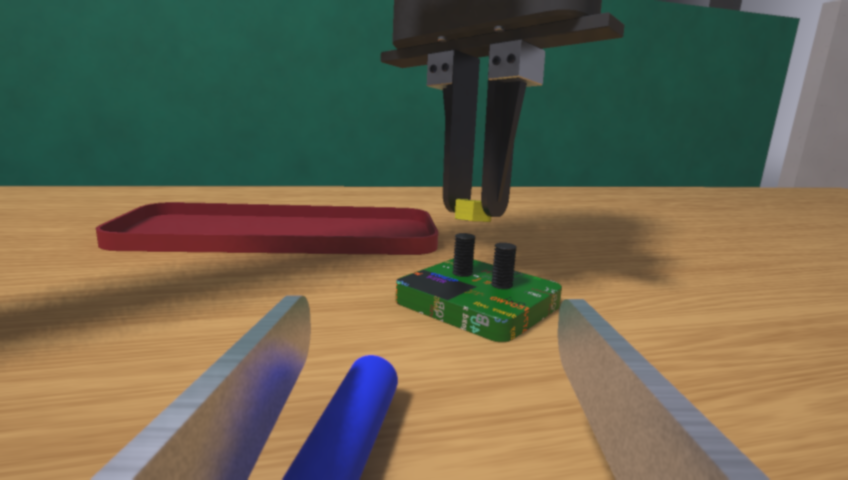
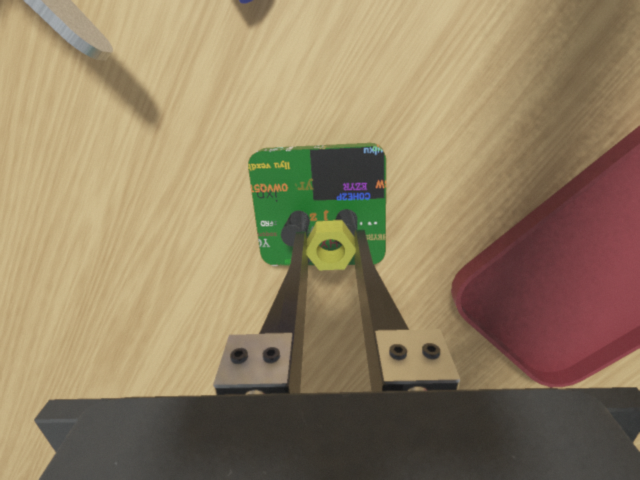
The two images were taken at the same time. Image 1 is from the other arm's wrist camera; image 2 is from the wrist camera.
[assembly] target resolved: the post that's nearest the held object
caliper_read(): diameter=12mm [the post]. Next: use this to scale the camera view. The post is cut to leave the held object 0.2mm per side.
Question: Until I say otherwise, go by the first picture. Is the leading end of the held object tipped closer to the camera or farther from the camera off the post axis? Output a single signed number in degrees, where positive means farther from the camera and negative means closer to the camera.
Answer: -9

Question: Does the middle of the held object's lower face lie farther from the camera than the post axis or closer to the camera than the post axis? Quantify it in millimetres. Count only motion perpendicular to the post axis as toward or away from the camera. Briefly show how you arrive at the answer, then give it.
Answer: The first picture: leading end at (473, 219), post at (465, 235)
The second picture: leading end at (330, 239), post at (344, 235)
Let g be the gap along the axis, d the offset away from the first picture's camera, and s the offset to the right in the first picture
s ≈ 3.7 mm
In the first picture it looks 8.8 mm out along the axis: 0.97 g + 0.26 d = 8.8
In the second picture it looks -6.2 mm across the axis (right is positive): 0.65 d - 0.76 s = -6.2
Solving: g = 10.5 mm, d = -5.2 mm
So: closer, 5.2 mm

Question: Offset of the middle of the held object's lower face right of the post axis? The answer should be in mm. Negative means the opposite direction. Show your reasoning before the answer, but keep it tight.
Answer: Leading end at (473, 219), post at (465, 235)
Gap along the axis ≈ 10.5 mm
Pushed straight on, it lands at (471, 238)
Its miss has a component of 6.8 px right
Scale that way ≈ 1.82 px/mm
Offset = 6.8 / 1.82 = 3.7 mm
So: 3.7
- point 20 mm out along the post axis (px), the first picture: (467, 200)
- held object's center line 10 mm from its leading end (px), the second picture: (330, 251)
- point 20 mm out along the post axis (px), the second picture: (343, 252)
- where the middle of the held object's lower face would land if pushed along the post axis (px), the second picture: (332, 230)
